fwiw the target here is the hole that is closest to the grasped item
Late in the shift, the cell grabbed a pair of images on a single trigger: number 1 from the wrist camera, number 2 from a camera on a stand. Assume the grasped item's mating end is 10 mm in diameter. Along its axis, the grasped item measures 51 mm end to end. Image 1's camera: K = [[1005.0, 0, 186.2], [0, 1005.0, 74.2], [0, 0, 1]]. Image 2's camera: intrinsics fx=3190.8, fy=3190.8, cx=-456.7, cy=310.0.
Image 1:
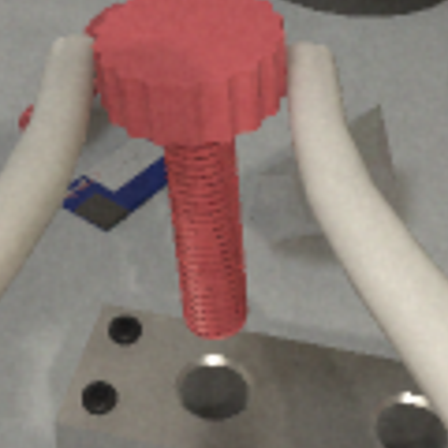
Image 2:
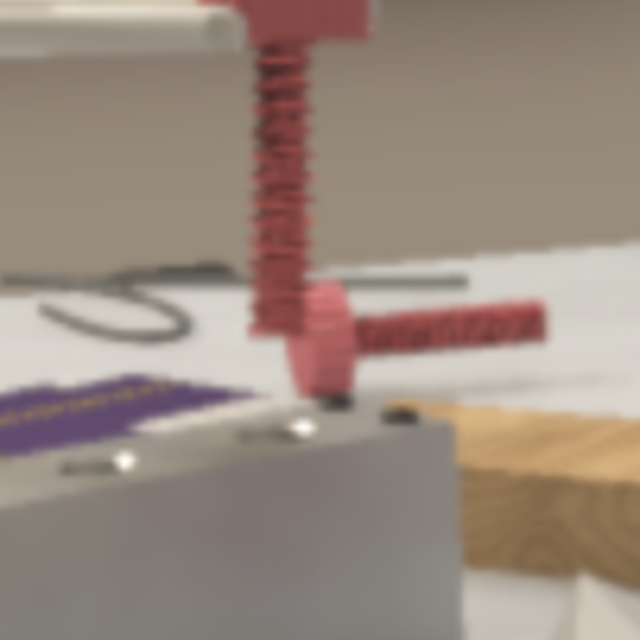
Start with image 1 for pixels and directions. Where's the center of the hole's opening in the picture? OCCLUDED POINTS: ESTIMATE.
x=214, y=387

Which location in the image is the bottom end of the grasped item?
x=216, y=316

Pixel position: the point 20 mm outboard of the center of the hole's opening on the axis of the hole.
x=220, y=297

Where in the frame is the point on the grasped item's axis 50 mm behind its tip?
x=188, y=39

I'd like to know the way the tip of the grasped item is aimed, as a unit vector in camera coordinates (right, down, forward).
[0.08, 0.82, 0.56]

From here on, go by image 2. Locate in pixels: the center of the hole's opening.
x=273, y=431

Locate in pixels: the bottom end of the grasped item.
x=280, y=337

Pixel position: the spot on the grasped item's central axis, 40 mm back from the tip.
x=282, y=58

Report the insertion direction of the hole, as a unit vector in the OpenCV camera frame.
[0.08, 0.98, 0.15]

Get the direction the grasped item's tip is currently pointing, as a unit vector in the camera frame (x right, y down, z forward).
[0.01, 1.00, 0.07]

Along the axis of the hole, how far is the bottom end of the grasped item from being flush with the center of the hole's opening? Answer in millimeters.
14.0 mm

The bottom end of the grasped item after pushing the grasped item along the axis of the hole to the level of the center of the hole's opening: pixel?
x=284, y=432

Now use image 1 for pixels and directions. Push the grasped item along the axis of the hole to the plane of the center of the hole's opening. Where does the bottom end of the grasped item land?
x=212, y=378

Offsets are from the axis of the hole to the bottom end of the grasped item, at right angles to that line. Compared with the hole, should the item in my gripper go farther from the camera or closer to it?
It should go closer to the camera.

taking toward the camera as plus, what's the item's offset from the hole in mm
-1.9 mm

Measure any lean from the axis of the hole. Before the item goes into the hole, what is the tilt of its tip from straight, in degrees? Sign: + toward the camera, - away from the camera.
-2°

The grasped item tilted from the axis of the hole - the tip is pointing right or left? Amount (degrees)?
Right, 6°
